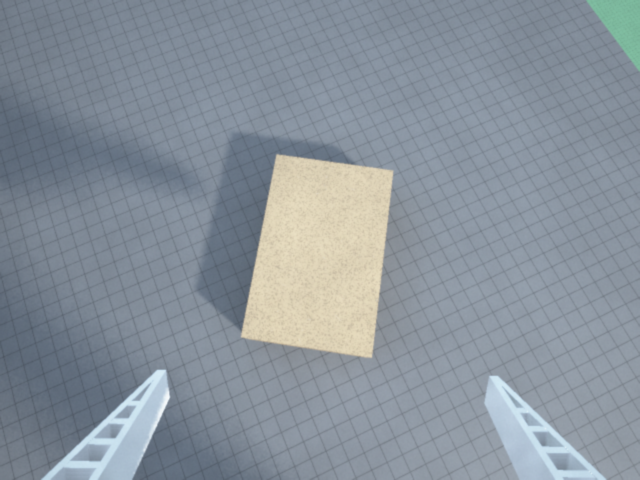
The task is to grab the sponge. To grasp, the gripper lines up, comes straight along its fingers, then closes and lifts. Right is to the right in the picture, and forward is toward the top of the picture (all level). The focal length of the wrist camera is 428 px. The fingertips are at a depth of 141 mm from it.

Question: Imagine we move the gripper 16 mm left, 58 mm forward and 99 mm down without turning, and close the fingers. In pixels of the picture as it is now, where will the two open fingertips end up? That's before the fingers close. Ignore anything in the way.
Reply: [206, 269] and [385, 272]

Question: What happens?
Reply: It's held firmly, and lifts cleanly.
